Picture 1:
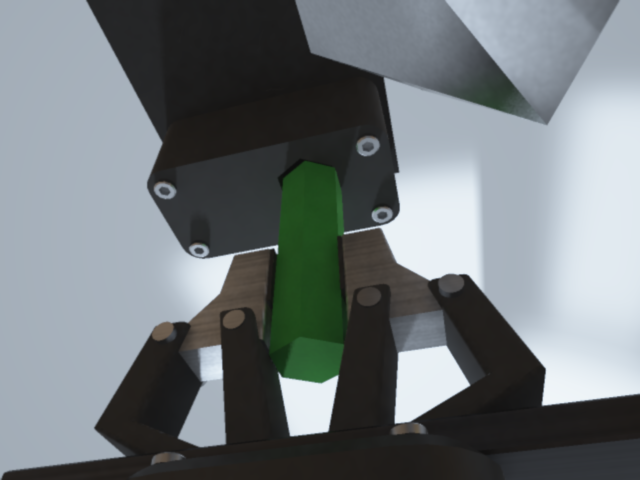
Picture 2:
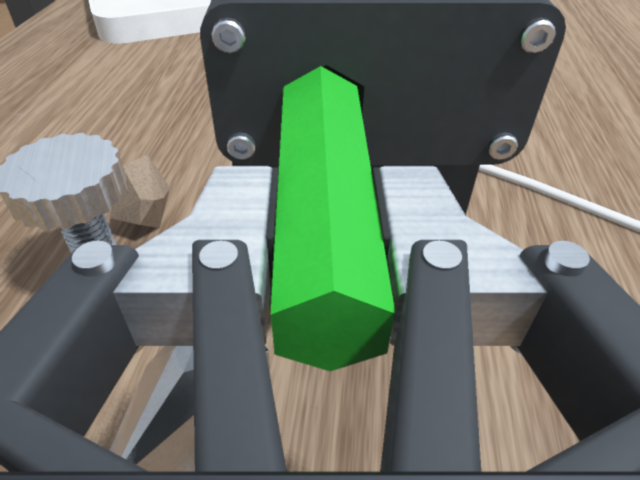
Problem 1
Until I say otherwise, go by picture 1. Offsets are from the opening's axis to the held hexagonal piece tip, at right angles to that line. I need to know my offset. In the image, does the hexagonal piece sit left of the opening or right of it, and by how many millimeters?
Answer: Right of it, 1.2 mm
